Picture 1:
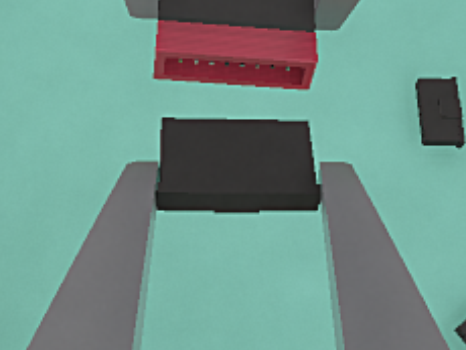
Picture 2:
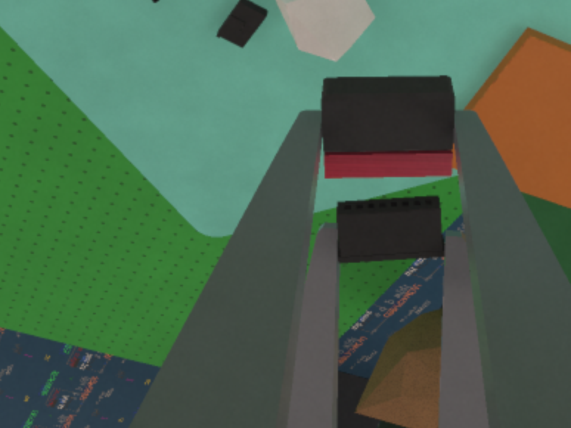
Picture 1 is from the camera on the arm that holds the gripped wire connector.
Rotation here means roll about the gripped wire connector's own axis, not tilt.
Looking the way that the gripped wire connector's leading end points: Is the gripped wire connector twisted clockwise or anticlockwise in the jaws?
clockwise
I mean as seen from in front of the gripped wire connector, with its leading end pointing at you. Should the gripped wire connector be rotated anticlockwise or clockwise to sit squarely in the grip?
clockwise
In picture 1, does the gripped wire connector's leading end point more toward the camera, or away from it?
away
